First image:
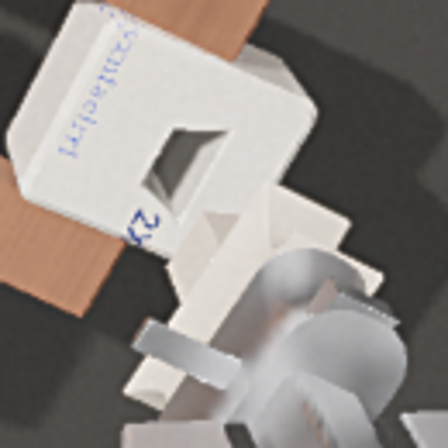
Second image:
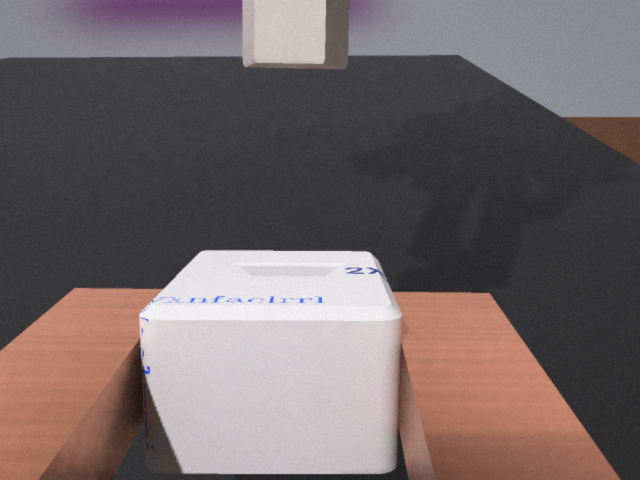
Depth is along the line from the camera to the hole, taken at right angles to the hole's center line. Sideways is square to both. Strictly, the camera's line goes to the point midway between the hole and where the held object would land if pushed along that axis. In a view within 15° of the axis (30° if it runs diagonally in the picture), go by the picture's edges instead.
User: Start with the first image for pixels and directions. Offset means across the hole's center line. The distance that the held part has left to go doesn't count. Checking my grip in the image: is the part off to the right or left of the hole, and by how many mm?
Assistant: Left, 1.4 mm
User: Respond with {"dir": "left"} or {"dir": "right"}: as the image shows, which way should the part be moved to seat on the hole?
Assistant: {"dir": "right"}
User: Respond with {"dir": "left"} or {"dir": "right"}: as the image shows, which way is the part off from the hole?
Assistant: {"dir": "left"}
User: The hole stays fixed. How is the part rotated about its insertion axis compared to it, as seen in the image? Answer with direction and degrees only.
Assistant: clockwise 3 degrees
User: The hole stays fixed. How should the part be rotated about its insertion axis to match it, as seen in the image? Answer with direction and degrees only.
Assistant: counterclockwise 3 degrees
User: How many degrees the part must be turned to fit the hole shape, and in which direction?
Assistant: 3° counterclockwise
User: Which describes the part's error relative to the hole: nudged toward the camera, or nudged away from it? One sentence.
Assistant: It's nudged toward the camera.
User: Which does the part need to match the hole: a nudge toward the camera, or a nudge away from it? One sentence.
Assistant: It needs a nudge away from the camera.
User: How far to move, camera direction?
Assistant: 1.0 mm away from the camera.
